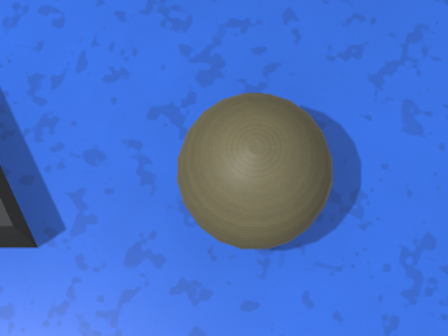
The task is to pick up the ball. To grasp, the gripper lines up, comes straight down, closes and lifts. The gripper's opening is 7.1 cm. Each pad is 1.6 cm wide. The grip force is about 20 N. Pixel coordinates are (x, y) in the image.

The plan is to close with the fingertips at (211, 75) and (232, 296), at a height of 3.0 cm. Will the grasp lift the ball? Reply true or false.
true
